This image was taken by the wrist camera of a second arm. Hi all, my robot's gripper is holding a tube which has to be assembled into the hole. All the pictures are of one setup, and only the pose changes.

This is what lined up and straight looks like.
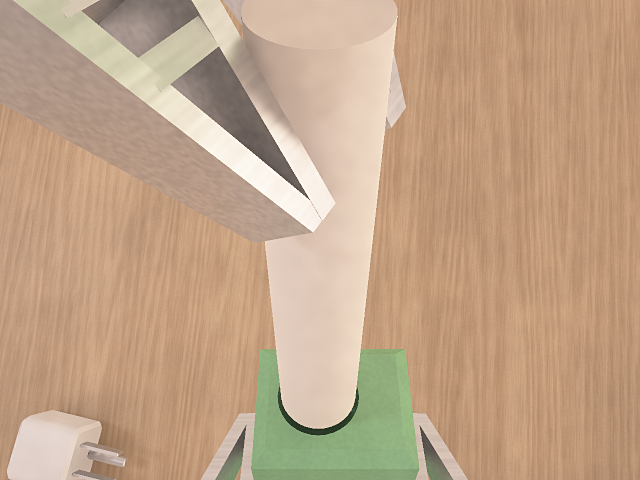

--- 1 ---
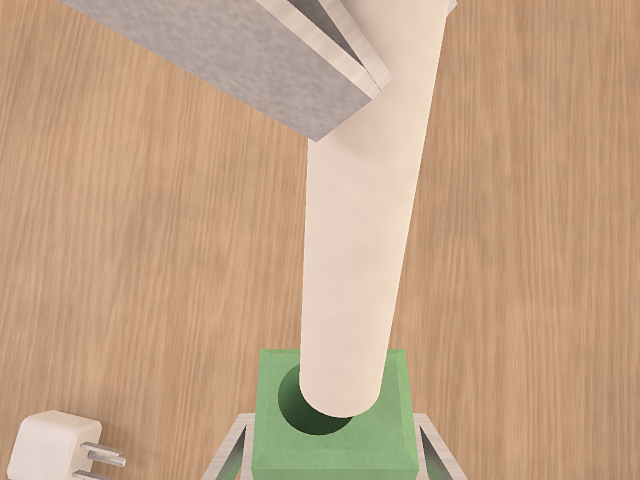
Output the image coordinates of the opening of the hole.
(318, 395)

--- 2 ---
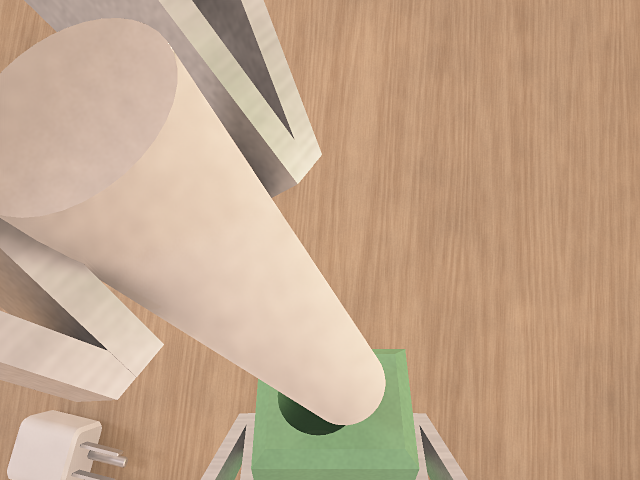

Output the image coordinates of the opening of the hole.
(318, 395)

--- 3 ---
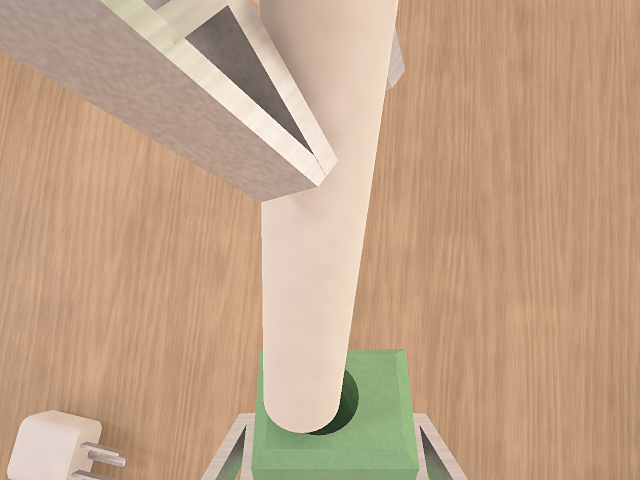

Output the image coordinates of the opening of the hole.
(318, 395)

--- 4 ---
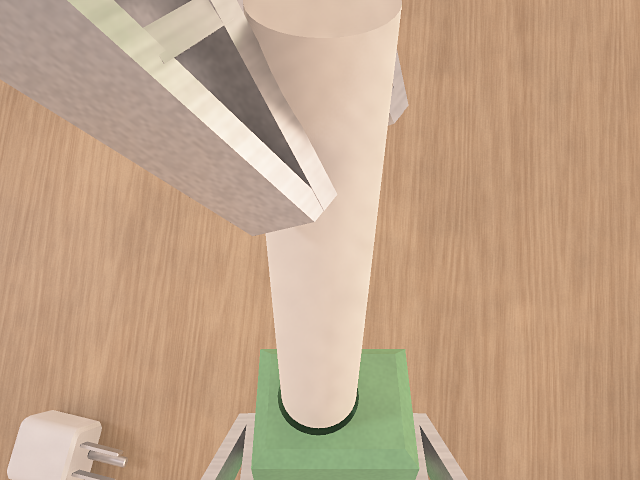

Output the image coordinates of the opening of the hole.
(318, 395)

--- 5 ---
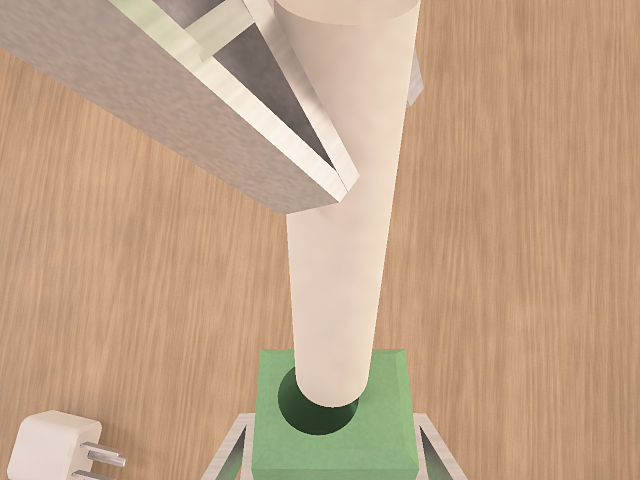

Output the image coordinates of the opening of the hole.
(318, 395)

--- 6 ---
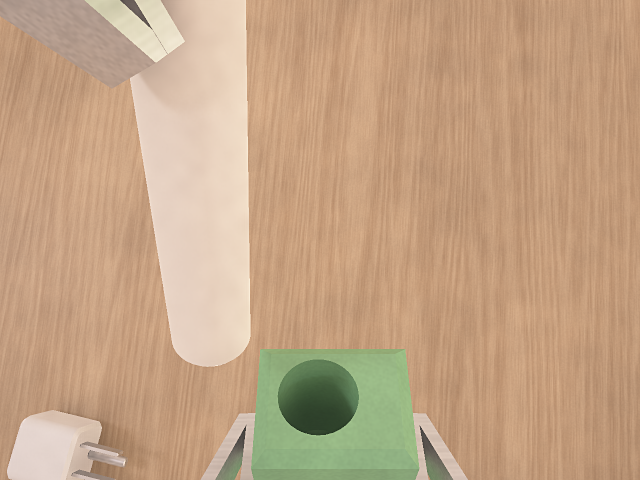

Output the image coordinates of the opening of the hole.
(318, 395)

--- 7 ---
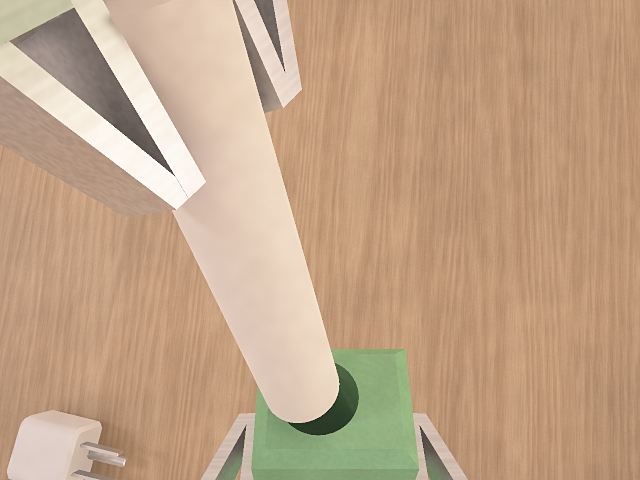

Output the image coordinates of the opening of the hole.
(318, 395)
